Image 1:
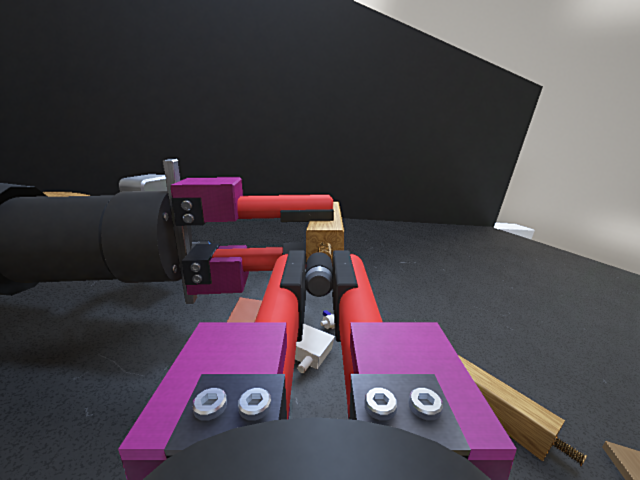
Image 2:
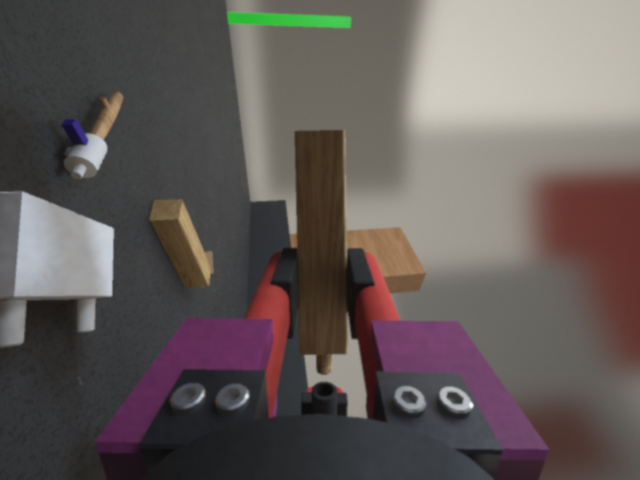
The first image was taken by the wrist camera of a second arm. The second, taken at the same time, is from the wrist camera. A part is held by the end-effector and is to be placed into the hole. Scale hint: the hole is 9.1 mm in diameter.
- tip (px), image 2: [324, 370]
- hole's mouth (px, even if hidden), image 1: [319, 263]
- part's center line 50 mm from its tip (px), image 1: [326, 231]
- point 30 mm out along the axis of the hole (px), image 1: [319, 243]
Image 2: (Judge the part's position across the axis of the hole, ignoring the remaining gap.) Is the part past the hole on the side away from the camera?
Yes
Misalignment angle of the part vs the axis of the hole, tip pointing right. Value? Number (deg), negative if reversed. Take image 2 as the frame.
1
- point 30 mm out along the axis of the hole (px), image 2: [324, 334]
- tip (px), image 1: [324, 257]
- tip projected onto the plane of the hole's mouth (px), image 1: [324, 264]
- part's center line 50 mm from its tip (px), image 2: [322, 272]
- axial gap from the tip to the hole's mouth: 8.9 mm
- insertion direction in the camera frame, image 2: [0.00, 0.97, 0.25]
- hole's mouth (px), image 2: [324, 389]
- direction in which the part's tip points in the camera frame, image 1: [-0.04, 0.30, -0.95]
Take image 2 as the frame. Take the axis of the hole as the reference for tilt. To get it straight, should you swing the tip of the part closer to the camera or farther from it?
farther
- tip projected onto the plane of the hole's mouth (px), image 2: [324, 385]
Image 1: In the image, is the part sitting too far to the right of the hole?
Yes
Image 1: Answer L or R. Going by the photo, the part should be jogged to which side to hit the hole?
L
